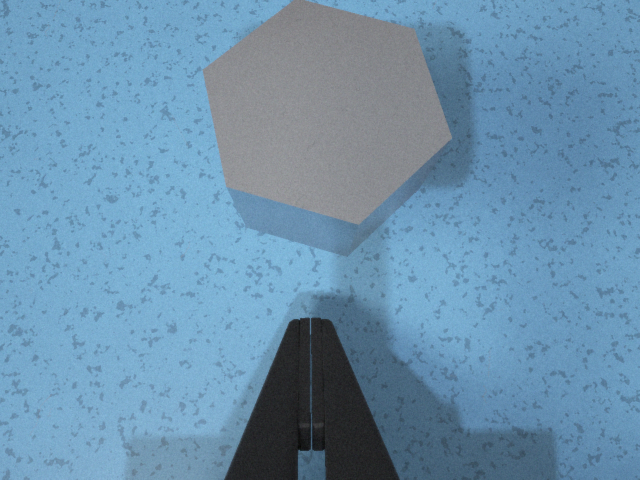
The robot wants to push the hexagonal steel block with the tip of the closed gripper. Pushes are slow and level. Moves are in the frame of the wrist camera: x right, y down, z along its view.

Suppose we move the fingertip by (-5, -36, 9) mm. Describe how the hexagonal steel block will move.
It slides, and turns clockwise by about 10° (seen from above).

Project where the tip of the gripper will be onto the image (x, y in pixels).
(290, 180)

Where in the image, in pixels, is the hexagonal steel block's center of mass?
(323, 136)

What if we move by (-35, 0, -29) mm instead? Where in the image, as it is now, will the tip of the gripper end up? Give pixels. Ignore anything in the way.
(98, 363)

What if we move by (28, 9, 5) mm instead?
(424, 360)

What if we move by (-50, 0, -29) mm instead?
(13, 363)

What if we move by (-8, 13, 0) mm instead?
(274, 383)
